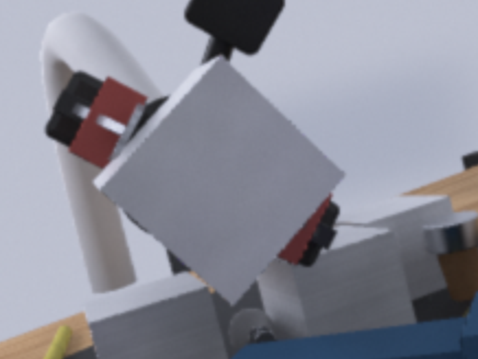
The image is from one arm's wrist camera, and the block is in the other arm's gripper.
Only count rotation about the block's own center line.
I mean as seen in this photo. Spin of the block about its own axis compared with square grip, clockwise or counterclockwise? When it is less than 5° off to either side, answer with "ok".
Clockwise
